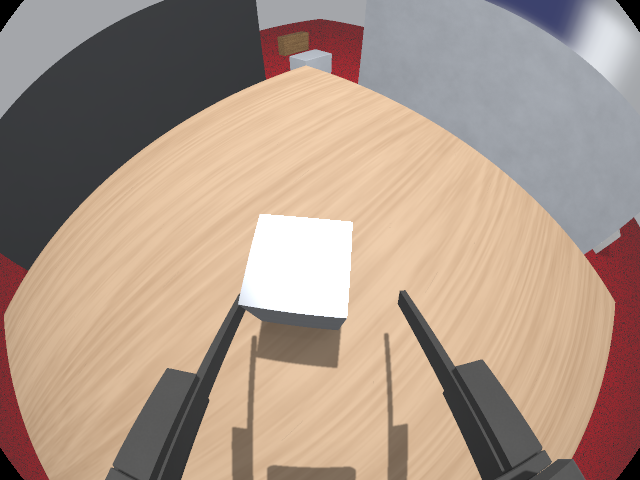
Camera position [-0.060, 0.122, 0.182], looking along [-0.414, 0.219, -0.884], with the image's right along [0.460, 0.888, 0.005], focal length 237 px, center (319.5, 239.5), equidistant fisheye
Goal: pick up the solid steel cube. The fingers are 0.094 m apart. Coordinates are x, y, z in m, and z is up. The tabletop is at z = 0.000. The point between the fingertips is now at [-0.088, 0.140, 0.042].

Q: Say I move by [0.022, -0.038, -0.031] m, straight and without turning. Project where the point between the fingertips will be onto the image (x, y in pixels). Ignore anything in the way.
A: [288, 360]

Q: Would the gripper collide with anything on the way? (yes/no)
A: no
